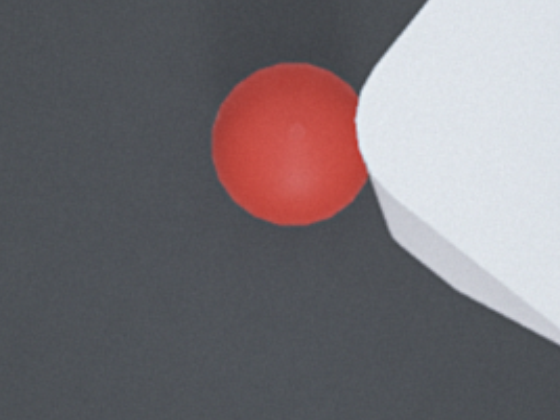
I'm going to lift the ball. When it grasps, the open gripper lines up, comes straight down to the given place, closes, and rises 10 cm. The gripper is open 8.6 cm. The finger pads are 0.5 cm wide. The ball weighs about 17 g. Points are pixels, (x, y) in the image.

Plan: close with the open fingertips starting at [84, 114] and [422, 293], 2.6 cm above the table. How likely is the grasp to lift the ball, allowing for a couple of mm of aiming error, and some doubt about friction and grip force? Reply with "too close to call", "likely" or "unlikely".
unlikely
